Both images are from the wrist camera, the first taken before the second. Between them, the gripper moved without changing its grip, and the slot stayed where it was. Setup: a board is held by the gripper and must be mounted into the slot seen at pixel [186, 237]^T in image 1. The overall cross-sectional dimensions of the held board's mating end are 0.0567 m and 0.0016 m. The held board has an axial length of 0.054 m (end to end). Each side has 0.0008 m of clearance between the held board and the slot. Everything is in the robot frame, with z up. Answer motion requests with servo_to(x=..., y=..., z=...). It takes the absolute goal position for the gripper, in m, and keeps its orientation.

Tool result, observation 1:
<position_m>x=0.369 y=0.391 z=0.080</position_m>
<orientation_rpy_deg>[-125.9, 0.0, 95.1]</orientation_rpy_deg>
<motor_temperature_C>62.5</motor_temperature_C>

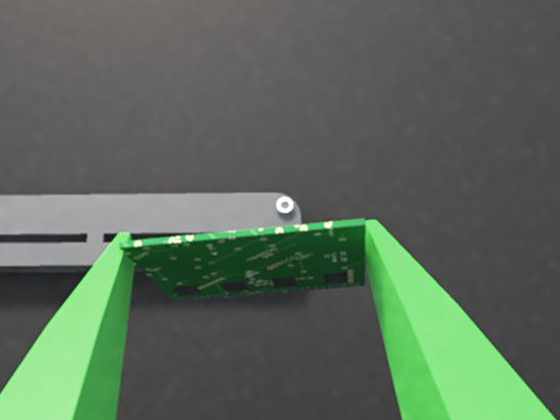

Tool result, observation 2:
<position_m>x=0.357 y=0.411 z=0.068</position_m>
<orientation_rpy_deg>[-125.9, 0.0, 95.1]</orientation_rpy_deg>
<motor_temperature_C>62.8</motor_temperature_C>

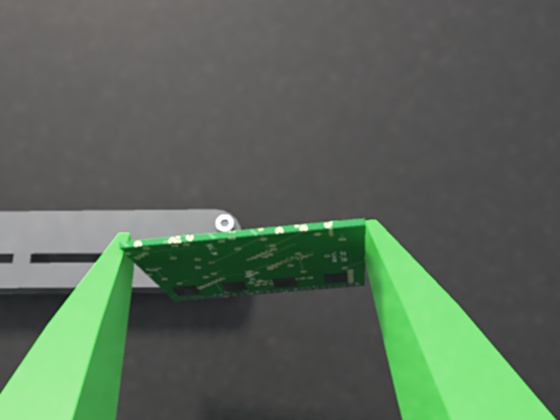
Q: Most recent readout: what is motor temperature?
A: 62.8 C
